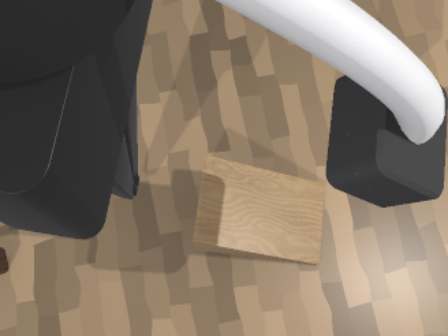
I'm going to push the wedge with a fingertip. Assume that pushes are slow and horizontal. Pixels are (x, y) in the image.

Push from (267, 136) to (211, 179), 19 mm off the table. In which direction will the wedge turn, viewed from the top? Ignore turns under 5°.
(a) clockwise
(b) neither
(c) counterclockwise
c
